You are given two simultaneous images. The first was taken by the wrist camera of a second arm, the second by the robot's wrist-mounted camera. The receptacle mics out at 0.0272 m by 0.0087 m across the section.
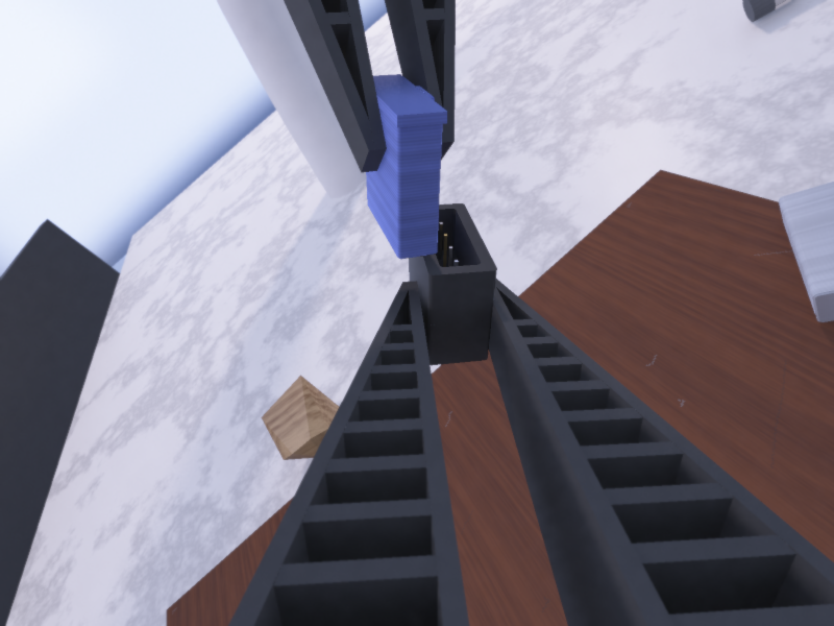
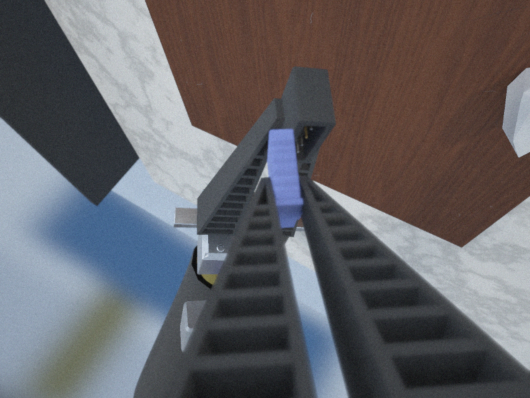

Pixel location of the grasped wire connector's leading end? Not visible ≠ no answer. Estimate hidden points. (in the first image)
(399, 227)
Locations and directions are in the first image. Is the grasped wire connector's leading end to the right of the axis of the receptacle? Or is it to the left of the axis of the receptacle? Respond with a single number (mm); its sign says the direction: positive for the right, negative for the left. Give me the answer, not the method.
-11
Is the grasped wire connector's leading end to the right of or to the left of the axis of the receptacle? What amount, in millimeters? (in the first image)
11 mm left
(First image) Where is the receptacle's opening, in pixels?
(448, 235)
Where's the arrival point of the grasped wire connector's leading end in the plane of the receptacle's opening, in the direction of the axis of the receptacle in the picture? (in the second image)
(278, 142)
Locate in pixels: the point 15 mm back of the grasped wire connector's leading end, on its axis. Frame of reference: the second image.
(282, 182)
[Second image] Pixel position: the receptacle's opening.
(304, 144)
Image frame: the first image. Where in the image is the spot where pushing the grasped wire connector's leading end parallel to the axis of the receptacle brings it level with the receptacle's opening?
(399, 236)
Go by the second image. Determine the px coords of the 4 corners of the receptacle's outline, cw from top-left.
(304, 125), (327, 126), (304, 160), (285, 159)
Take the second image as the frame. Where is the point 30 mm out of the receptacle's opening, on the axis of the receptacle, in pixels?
(312, 215)
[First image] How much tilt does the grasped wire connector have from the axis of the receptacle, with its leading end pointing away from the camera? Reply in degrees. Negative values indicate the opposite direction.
0
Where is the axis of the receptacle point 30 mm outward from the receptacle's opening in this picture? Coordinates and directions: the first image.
(454, 95)
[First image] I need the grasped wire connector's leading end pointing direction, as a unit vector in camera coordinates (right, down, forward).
[-0.01, 0.81, 0.59]
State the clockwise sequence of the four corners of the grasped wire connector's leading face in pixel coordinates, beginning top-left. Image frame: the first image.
(366, 204), (400, 200), (438, 254), (398, 260)
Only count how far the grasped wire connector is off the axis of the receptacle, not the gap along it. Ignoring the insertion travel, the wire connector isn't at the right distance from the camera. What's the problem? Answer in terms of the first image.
It's too close to the camera.
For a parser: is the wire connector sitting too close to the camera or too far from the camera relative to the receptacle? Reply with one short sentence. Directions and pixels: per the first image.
It is too close to the camera.
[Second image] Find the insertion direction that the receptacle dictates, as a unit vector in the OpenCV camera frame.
[-0.06, -0.94, 0.35]
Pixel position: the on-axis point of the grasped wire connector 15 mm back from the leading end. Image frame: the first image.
(399, 161)
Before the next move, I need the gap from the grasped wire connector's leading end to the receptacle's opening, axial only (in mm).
2
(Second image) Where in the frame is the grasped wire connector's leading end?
(278, 147)
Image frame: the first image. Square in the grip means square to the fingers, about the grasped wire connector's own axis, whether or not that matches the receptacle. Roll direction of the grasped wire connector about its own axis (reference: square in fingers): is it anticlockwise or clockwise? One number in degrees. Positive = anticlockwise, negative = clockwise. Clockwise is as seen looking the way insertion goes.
0
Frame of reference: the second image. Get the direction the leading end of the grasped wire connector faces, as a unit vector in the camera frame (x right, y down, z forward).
[-0.07, -0.94, 0.34]
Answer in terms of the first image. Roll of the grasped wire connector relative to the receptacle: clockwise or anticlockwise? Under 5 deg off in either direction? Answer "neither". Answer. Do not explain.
Anticlockwise
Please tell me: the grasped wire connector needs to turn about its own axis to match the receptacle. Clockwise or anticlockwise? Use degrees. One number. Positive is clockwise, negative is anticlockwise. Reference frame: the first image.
10
